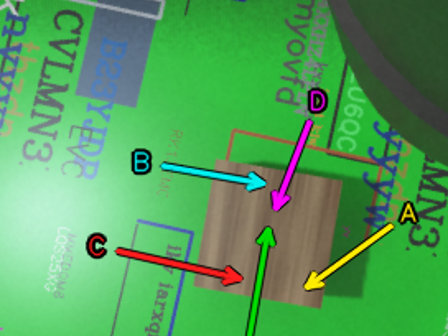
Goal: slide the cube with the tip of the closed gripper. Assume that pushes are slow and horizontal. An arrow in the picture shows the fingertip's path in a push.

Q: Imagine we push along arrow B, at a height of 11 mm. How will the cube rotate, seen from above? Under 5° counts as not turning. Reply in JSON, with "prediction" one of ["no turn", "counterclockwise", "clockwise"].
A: {"prediction": "clockwise"}
